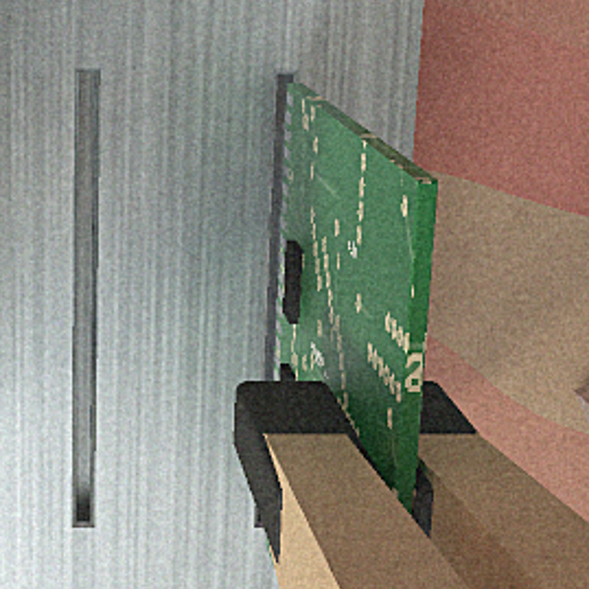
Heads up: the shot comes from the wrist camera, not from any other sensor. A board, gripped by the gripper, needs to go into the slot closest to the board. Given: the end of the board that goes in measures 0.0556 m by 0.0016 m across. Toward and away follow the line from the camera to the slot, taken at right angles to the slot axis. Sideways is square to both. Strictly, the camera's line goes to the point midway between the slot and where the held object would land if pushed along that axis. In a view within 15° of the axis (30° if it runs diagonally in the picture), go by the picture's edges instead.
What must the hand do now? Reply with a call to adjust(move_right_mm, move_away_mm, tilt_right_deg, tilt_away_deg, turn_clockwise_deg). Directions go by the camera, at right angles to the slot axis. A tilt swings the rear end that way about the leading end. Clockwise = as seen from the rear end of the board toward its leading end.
adjust(0.2, 0.0, 0, 0, 0)
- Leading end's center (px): (282, 323)
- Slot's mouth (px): (275, 308)
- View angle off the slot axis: 17 deg
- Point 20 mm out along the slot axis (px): (303, 356)
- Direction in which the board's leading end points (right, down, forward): [0.00, -0.29, 0.96]
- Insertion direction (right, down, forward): [0.00, -0.29, 0.96]
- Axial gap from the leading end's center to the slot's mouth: 6.7 mm
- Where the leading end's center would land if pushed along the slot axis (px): (274, 309)
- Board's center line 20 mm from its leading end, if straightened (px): (312, 375)
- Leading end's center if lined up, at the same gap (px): (284, 323)
